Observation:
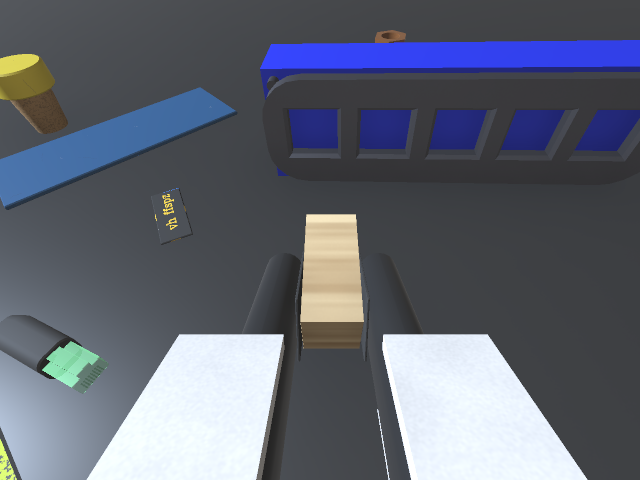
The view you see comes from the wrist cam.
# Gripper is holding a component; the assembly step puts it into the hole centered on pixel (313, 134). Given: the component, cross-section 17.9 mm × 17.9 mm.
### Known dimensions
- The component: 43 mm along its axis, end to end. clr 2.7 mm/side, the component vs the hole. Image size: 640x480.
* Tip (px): (330, 230)
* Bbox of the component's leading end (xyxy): [306, 214, 355, 246]
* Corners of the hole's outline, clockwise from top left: (286, 111), (337, 111), (337, 155), (291, 155)
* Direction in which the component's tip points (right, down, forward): [0.00, -0.76, 0.65]
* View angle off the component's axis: 47°
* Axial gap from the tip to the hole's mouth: 58 mm
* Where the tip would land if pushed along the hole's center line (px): (337, 145)

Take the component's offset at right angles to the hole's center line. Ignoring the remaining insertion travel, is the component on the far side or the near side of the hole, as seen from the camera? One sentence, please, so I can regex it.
It is on the far side.

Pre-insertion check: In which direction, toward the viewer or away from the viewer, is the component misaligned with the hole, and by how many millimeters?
Away from the viewer, 4 mm
